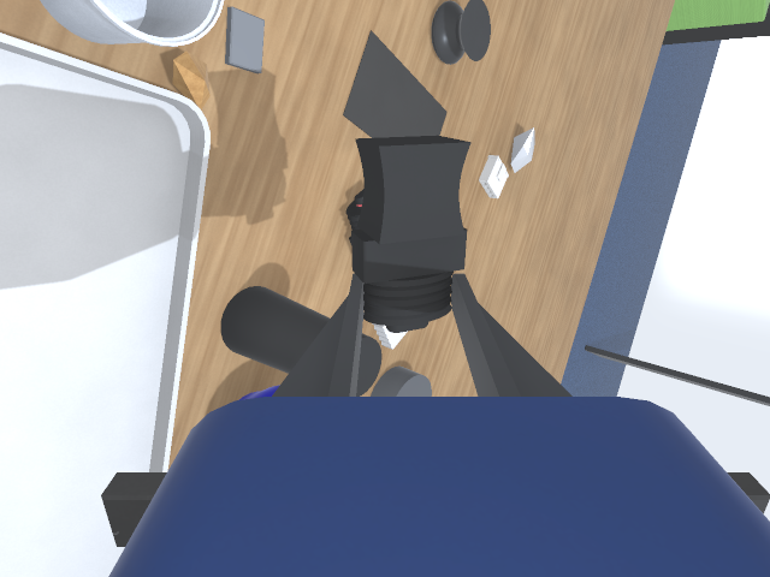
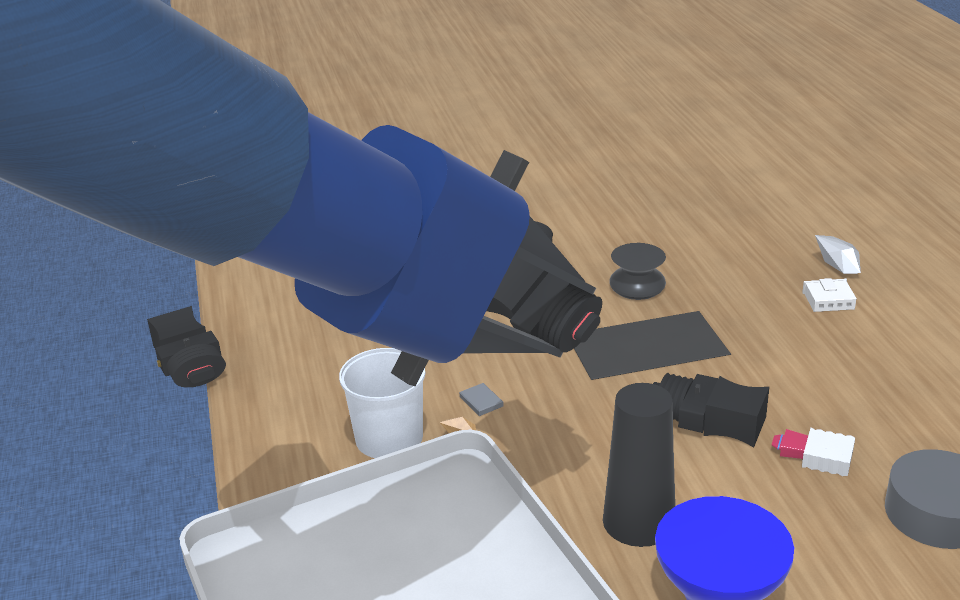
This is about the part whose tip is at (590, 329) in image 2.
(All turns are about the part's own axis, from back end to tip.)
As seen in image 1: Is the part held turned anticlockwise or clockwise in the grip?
Anticlockwise

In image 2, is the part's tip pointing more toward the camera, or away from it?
Toward
